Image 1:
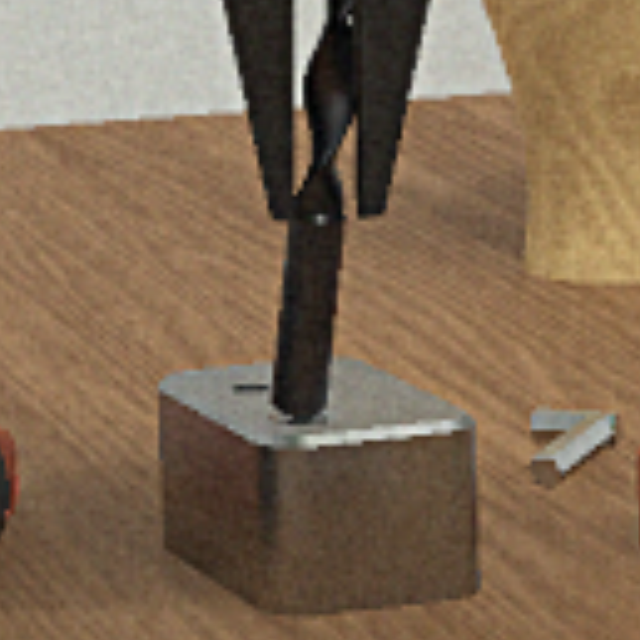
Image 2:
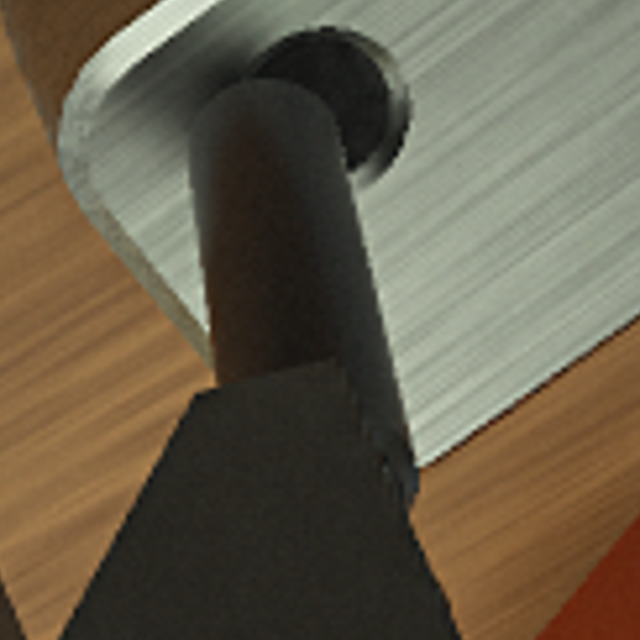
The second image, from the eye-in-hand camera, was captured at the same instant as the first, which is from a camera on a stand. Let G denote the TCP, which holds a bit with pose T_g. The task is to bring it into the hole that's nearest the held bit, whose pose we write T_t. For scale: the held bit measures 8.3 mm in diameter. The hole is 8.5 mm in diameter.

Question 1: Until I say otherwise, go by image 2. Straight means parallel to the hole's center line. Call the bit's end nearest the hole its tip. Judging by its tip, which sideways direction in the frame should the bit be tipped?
Left

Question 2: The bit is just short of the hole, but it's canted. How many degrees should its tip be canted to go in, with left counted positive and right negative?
+7°

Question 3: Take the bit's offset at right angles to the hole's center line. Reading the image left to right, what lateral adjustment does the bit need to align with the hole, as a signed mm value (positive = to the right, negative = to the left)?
+3.7 mm

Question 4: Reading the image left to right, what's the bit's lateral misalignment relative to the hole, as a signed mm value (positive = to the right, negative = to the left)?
-3.7 mm

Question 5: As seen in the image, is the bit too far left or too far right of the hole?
Too far left

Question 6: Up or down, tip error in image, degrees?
Up 9°
